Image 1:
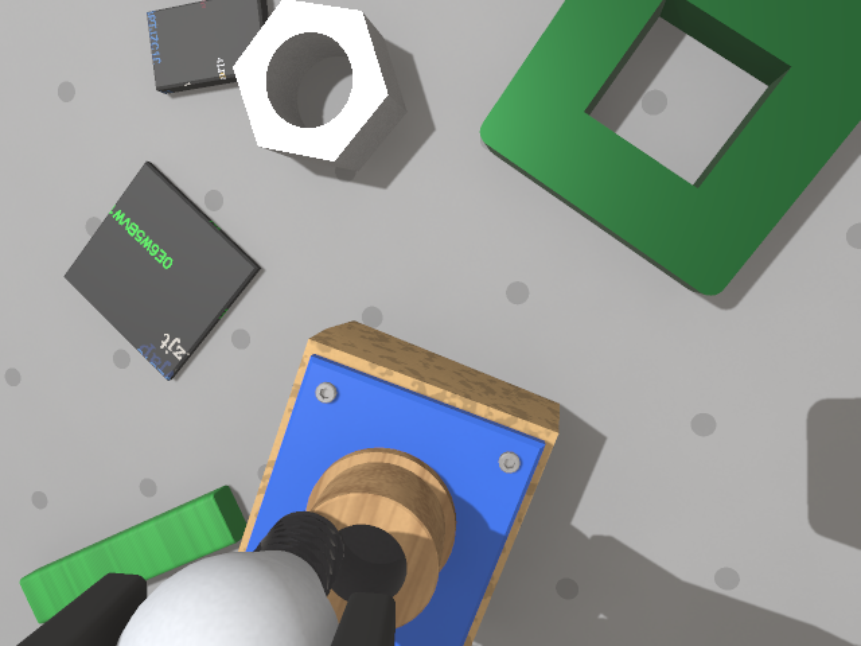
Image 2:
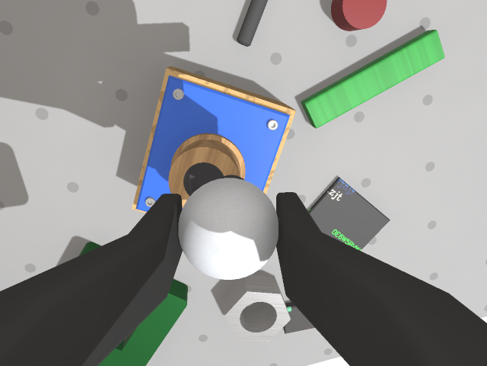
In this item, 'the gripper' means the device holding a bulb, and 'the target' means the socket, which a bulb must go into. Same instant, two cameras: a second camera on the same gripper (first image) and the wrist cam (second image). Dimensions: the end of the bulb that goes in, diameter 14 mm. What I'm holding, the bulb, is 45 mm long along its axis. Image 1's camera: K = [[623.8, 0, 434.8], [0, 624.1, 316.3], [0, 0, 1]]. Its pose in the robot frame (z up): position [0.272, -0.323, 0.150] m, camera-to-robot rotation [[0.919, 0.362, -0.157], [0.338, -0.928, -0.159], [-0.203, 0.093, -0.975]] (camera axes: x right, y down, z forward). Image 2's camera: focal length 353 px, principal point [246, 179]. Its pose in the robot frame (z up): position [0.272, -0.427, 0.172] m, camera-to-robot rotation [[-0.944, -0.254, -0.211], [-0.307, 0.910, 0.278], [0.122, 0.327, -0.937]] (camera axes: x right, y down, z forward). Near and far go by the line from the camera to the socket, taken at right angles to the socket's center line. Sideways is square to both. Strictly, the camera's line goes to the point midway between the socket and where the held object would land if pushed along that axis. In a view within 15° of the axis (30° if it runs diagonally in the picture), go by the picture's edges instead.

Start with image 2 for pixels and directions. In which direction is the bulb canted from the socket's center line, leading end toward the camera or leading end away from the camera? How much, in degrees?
0°
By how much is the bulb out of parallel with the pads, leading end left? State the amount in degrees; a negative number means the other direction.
0
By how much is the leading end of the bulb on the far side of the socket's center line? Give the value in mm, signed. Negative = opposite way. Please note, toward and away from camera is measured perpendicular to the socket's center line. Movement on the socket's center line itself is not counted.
1
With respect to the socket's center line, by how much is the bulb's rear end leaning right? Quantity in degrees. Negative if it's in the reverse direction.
0
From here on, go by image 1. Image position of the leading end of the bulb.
[306, 546]
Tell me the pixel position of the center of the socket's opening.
[364, 565]
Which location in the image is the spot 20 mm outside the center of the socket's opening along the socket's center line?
[335, 639]
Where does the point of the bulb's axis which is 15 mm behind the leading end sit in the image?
[276, 597]
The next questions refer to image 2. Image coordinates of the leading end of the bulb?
[231, 192]
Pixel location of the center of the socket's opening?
[204, 182]
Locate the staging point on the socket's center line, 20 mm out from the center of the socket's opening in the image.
[197, 202]
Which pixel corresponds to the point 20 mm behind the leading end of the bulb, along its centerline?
[230, 213]
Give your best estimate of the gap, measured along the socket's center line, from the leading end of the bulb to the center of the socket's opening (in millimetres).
1
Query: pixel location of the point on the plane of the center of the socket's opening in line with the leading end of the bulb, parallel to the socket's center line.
[231, 191]
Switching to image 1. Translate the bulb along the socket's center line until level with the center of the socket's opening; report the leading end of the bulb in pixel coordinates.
[308, 543]
